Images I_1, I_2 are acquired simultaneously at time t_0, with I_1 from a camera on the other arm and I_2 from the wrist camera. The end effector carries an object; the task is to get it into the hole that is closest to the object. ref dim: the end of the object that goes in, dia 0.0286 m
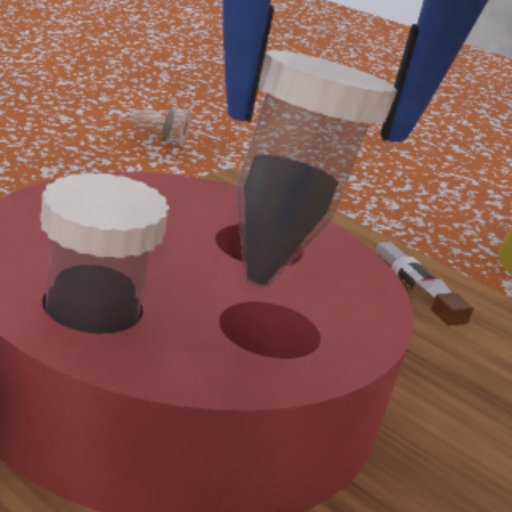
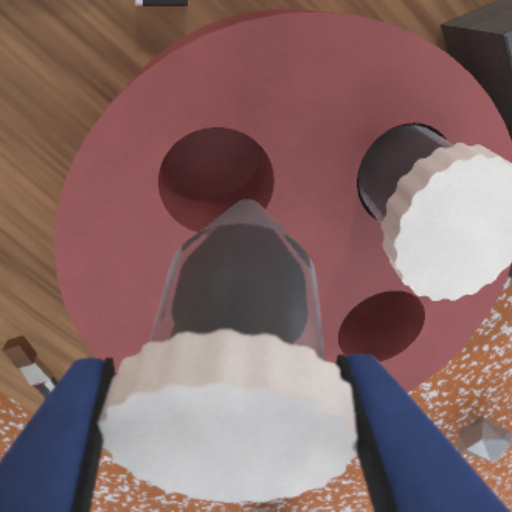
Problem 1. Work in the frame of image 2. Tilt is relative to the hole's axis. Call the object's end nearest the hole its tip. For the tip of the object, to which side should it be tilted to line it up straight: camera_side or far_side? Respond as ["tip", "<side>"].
["tip", "far_side"]

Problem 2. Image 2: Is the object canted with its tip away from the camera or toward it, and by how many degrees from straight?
Tip toward the camera, 7°

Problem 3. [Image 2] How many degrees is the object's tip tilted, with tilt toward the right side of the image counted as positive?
8°

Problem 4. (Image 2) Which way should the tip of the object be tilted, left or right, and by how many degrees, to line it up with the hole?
Left, 8 degrees

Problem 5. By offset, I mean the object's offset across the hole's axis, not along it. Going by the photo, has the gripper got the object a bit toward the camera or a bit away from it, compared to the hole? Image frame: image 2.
A bit away from the camera, 2.6 mm.

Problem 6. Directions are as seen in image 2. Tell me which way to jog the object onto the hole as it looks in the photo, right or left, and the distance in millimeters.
Left, 6.6 millimeters

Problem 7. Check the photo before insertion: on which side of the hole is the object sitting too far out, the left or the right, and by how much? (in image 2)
The right, 6.6 mm
